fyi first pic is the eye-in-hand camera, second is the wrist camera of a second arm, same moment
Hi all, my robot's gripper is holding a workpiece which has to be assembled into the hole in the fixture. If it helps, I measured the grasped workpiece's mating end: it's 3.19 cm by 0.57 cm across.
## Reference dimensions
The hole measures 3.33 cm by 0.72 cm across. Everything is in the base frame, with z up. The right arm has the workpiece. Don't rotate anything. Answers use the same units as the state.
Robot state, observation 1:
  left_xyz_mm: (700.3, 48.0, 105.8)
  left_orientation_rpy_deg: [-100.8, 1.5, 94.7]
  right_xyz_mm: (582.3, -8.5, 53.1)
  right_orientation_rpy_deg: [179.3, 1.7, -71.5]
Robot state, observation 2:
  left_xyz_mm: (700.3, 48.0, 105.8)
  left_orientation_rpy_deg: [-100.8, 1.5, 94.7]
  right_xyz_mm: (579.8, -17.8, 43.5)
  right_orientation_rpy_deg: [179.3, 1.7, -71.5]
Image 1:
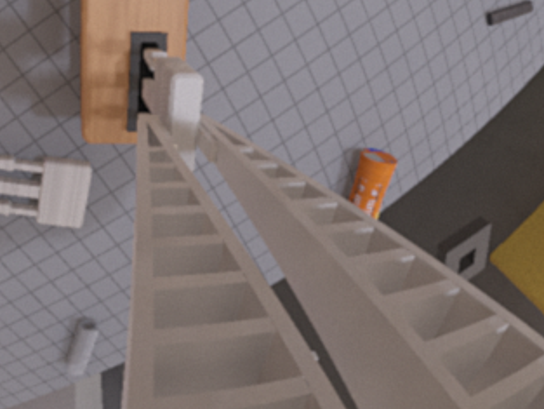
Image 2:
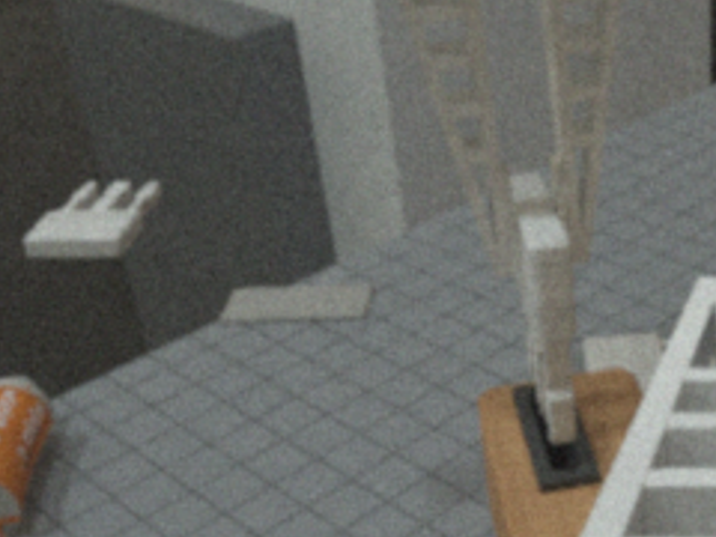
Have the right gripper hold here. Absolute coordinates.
(579.8, -17.8, 43.5)
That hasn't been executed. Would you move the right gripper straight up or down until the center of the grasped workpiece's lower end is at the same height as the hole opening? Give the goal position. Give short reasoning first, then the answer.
Now at (579.8, -17.8, 43.5)
Move by (0.0, 0.0, -6.6)
x: 579.8 + 0.0 = 579.8
y: -17.8 + 0.0 = -17.8
z: 43.5 - 6.6 = 36.9
Final answer: (579.8, -17.8, 36.9)
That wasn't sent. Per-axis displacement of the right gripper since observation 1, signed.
(-2.5, -9.3, -9.6)
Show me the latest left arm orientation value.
[-100.8, 1.5, 94.7]
